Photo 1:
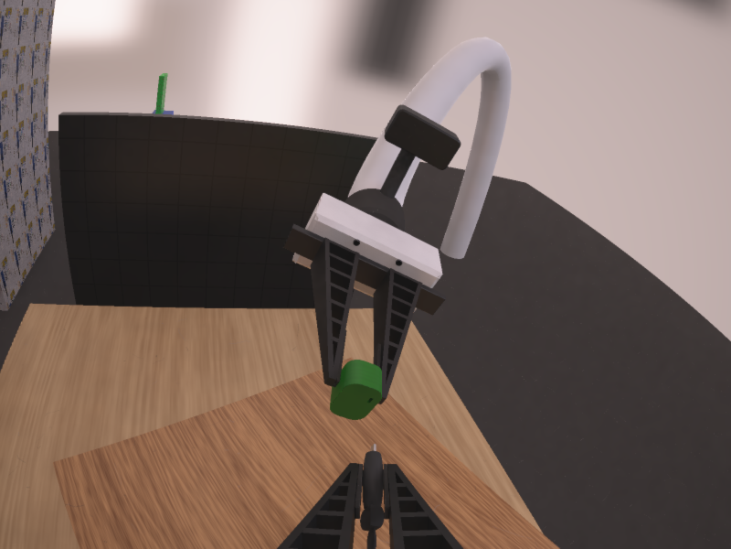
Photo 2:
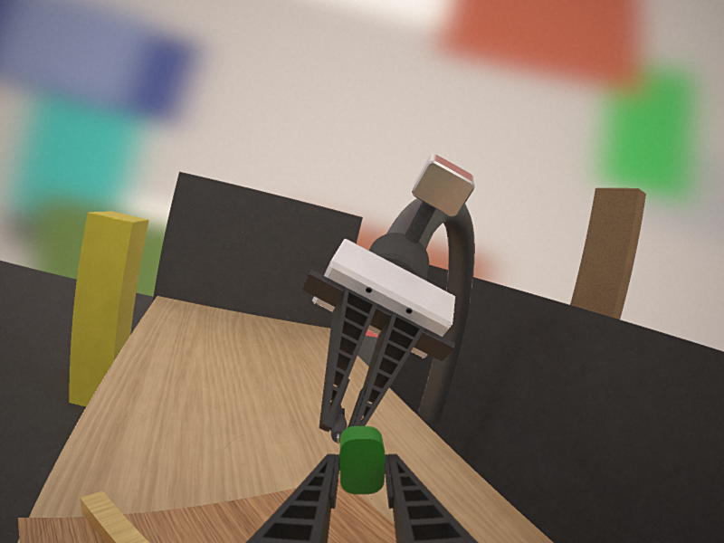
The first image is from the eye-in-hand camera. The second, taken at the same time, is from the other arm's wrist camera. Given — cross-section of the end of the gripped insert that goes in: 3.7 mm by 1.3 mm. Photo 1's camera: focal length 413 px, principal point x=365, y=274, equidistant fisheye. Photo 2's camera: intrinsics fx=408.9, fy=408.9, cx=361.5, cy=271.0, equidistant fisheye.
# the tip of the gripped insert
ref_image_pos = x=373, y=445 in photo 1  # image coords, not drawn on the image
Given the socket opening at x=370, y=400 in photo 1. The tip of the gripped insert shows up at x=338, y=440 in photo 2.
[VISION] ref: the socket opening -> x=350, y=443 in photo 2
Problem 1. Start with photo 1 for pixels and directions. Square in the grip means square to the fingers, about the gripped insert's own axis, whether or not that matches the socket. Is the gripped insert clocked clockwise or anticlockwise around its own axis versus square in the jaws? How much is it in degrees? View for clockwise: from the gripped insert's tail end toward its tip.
Can't tell exactly from this view: somewhere between 49 degrees clockwise and 15 degrees clockwise. A closer look or another angle would help.

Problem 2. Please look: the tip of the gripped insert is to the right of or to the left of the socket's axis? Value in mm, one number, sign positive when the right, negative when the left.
2.1

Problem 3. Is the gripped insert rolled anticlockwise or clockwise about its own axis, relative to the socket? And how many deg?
Unclear from this view: somewhere between 17 degrees clockwise and 17 degrees anticlockwise. I'd look again from closer, or from another side.

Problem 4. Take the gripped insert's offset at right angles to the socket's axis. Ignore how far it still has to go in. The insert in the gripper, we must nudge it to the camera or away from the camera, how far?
To the camera, 9.8 mm.

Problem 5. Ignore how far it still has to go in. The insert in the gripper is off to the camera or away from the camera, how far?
Away from the camera, 9.8 mm.

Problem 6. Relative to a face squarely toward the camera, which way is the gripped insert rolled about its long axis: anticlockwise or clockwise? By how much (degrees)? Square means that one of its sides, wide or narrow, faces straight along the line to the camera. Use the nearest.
Can't tell exactly from this view: somewhere between 55 degrees clockwise and 3 degrees clockwise. I'd look again from closer, or from another side.
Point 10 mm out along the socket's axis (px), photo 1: x=369, y=416
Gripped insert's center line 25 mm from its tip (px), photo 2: x=339, y=424
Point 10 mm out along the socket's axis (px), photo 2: x=349, y=435
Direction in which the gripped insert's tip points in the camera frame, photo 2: [0.03, 0.00, -1.00]
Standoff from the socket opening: 20.6 mm
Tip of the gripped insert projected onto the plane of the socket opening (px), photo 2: x=337, y=457
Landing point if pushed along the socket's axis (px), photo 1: x=374, y=412

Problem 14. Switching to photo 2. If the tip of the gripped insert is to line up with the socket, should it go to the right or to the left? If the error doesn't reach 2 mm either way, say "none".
Right

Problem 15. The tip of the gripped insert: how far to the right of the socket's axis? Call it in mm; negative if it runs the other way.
-6.1
